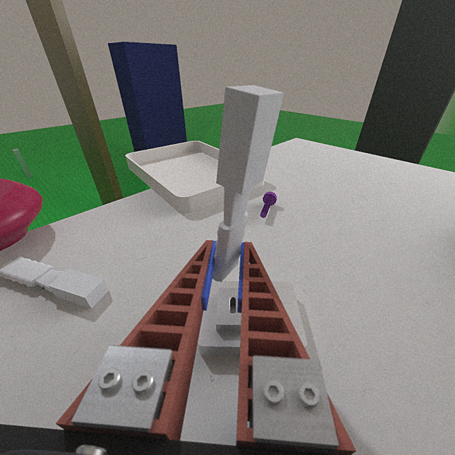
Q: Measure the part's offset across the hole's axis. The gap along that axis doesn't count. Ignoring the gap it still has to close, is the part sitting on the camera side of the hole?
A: No
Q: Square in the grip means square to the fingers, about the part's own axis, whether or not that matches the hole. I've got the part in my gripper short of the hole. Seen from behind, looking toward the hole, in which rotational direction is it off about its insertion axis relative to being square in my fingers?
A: Clockwise
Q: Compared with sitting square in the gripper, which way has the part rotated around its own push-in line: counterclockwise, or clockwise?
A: It has rotated clockwise, by 30 degrees.
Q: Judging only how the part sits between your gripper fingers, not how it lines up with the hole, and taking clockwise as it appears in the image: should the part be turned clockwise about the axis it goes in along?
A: No
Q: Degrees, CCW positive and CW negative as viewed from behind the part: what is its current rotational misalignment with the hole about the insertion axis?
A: -33°
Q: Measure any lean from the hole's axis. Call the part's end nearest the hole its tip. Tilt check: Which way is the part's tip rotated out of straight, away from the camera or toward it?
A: The tip is rotated 3° away from the camera.
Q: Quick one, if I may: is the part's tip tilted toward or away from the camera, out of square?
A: Away
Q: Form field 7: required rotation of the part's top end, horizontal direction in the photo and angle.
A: Left, 7°
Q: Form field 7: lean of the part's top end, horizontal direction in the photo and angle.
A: Right, 7°
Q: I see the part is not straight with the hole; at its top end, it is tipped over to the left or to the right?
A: It is tipped to the right.
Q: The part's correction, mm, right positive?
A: 4 mm
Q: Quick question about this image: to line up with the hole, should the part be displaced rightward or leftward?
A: It should be displaced rightward.
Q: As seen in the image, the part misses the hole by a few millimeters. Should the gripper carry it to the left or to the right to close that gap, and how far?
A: To the right, 4 mm
